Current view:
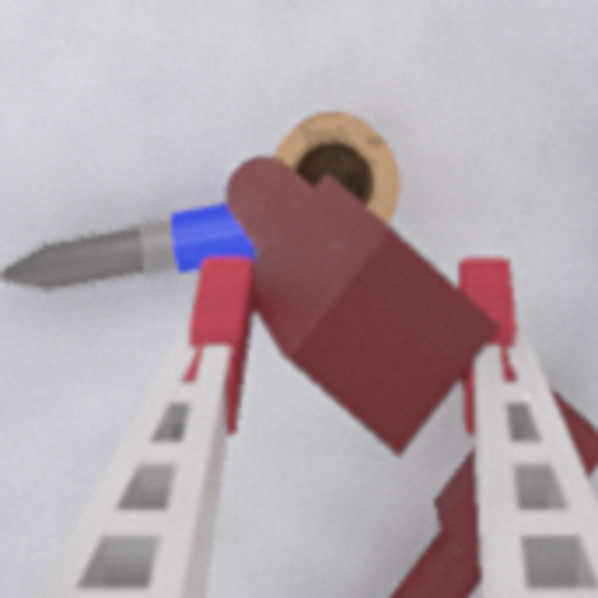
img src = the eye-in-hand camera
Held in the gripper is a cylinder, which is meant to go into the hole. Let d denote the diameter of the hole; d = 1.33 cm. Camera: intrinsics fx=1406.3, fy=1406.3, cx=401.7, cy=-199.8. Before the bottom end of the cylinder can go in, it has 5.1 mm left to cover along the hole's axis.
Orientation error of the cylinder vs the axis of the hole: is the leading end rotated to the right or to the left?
left

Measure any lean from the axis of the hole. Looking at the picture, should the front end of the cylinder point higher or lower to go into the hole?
lower

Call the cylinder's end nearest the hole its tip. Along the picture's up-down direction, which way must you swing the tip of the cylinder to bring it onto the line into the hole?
Downward

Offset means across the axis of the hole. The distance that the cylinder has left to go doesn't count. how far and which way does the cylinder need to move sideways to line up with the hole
11.2 mm right

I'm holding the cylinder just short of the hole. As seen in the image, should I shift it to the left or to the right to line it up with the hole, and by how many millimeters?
To the right, 11.2 mm

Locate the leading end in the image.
(261, 192)

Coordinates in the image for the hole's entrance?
(333, 184)

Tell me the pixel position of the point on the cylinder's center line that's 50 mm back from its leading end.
(329, 268)

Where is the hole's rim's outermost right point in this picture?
(374, 184)

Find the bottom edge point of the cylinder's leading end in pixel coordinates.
(260, 230)

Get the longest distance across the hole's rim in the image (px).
85 px

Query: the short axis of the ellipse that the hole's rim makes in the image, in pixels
82 px

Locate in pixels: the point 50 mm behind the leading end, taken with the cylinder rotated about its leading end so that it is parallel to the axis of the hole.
(242, 221)

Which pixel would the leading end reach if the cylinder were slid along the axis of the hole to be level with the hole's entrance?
(263, 190)

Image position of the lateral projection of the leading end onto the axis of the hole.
(333, 186)
